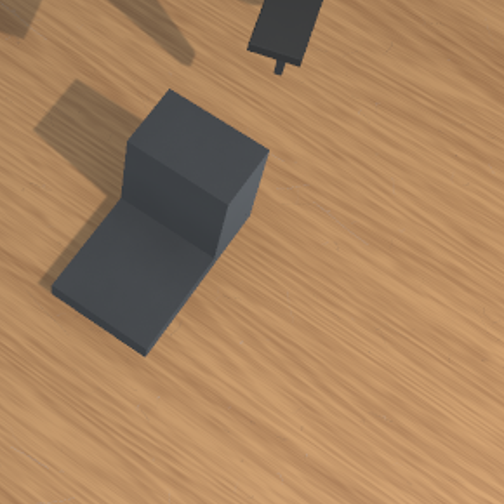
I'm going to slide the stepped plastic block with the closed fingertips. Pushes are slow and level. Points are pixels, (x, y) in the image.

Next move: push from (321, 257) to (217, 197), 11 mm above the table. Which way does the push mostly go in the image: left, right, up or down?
left

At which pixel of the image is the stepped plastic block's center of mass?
(178, 200)

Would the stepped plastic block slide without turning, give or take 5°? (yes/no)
no
